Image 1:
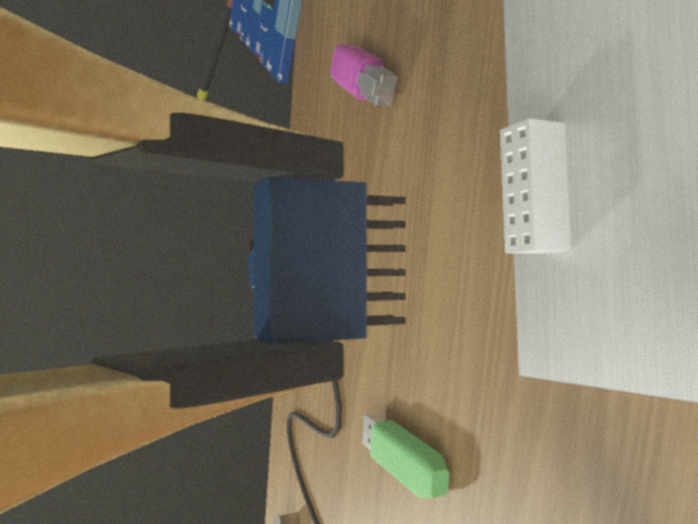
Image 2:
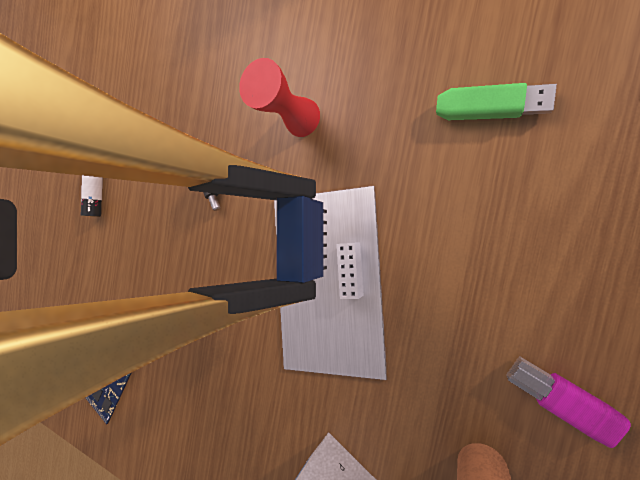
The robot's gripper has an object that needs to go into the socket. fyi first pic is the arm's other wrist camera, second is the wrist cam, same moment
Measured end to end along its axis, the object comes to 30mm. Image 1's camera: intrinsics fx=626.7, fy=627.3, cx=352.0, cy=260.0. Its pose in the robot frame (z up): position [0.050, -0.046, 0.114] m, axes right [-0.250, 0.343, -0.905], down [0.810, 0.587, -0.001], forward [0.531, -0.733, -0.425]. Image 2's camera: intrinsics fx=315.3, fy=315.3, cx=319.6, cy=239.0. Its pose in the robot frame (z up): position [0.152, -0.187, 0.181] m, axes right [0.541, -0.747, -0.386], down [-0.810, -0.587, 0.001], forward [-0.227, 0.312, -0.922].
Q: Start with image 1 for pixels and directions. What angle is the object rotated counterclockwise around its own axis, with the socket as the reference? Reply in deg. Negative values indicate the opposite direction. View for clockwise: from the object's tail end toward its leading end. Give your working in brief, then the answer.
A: Across its leading end, its midline runs from [397, 198] to [397, 322]
Matched to the socket, that would run from [395, 198] to [399, 323]
So it's rolled about 4° clockwise
Final answer: -4
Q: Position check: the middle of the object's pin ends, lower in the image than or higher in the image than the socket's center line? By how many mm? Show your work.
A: Leading end at [397, 260], socket at [516, 187]
Gap along the axis ≈ 33.9 mm
Pushed straight in, it lands at [521, 260]
Its miss has a component of 72.8 px down in the image
Scale that way ≈ 4.17 px/mm
Offset = 72.8 / 4.17 = 17.5 mm
Final answer: Lower, 17.5 mm
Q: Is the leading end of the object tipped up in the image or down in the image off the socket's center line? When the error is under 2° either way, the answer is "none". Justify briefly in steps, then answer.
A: Leading end at [397, 260]
30 mm back along its center line: [263, 260]
If it were straight, that would be at [263, 260]
The difference has a component of 0.2 px down in the image
At about 5.09 px/mm, that's 0.2 / 5.09 = 0.0 mm
Its tail end leans asin(0.0 / 30) = 0° that way
Final answer: none
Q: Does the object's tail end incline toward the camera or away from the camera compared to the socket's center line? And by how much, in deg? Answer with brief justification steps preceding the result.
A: Leading end at [397, 260]
30 mm back along its center line: [263, 260]
If it were straight, that would be at [263, 260]
The difference has a component of 0.3 px away from the camera
At about 1.56 px/mm, that's 0.3 / 1.56 = 0.2 mm
Its tail end leans asin(0.2 / 30) = 0° that way
Final answer: 0°
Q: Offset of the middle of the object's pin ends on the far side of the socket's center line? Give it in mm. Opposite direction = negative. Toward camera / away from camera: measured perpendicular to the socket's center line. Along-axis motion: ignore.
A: -3.2
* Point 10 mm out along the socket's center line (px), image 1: [483, 185]
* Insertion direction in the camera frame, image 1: [0.91, 0.00, 0.42]
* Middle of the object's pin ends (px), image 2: [320, 239]
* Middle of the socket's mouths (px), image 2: [347, 271]
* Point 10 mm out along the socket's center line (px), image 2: [341, 272]
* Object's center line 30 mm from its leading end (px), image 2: [289, 239]
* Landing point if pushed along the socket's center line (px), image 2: [343, 239]
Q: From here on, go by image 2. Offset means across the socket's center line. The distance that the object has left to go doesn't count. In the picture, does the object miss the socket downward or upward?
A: It misses upward in the picture.
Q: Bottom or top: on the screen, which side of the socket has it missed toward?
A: top
